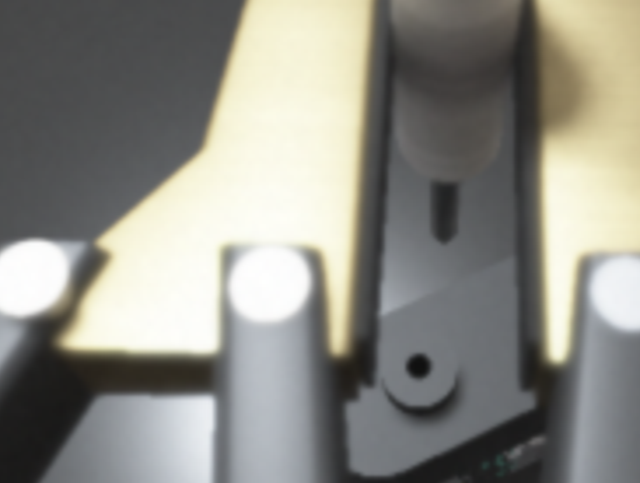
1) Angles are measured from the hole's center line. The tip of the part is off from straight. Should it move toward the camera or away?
toward

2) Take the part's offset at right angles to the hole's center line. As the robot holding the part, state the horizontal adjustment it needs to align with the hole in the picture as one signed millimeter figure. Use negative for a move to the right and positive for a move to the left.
+3.8 mm
